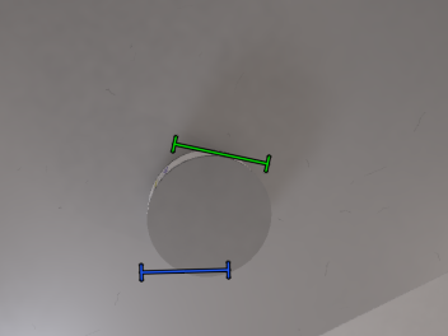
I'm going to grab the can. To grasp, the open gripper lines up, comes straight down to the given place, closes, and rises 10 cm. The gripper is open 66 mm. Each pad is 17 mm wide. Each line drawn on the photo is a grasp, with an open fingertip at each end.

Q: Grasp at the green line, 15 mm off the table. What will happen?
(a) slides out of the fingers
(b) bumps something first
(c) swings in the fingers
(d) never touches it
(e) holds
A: a
